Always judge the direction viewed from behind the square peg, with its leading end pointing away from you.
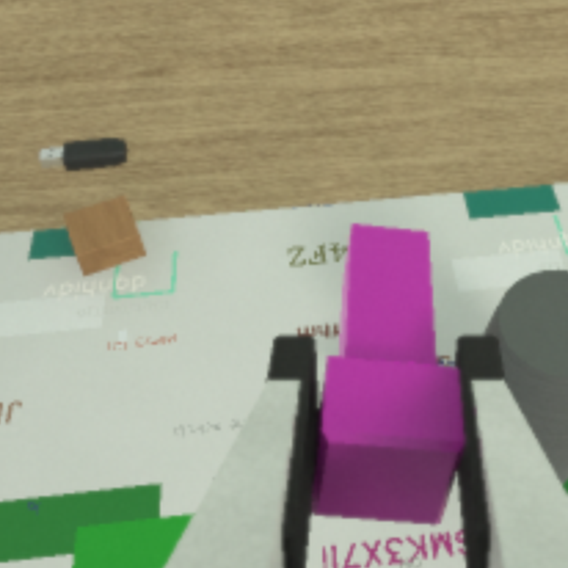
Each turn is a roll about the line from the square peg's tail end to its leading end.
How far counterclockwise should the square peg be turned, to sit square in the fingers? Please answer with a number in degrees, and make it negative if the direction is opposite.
7.9
